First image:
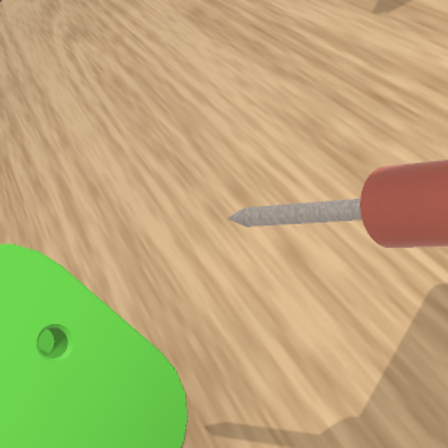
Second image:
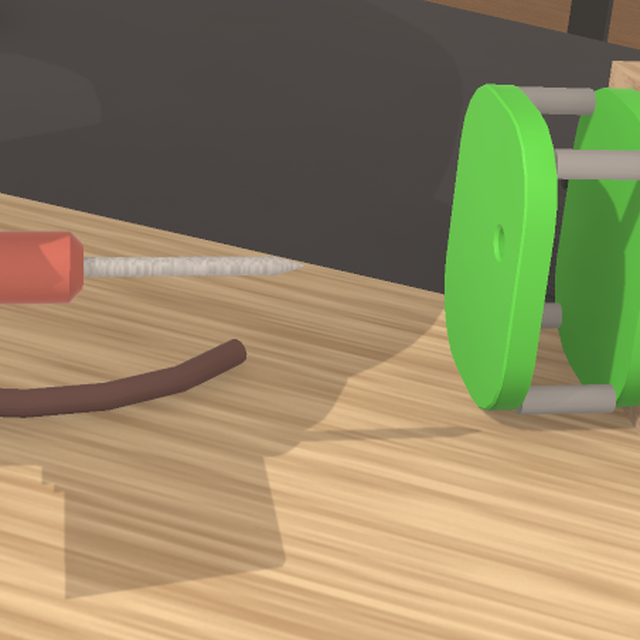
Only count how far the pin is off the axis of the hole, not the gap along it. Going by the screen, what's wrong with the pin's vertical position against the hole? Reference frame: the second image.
It's low

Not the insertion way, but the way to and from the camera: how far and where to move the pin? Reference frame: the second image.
21.7 mm farther from the camera
